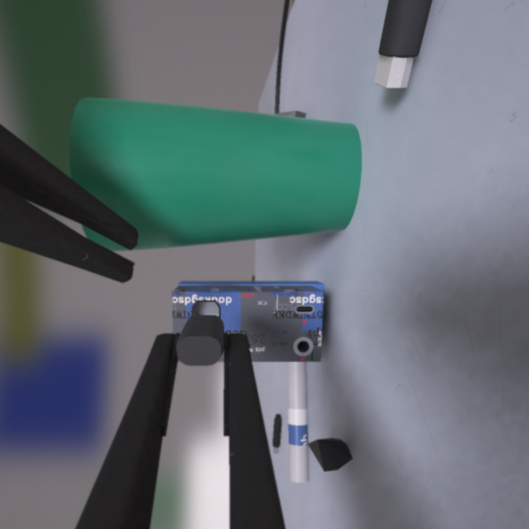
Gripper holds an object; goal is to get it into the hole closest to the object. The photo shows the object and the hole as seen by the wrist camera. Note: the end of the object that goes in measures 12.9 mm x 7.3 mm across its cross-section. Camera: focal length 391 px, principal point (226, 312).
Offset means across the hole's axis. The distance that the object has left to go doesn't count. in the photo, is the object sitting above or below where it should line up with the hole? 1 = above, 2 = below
1
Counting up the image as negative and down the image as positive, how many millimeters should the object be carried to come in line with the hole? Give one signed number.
+1.1 mm
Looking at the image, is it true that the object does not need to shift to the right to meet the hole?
Yes
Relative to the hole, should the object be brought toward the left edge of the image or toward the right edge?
It should be brought toward the left edge.
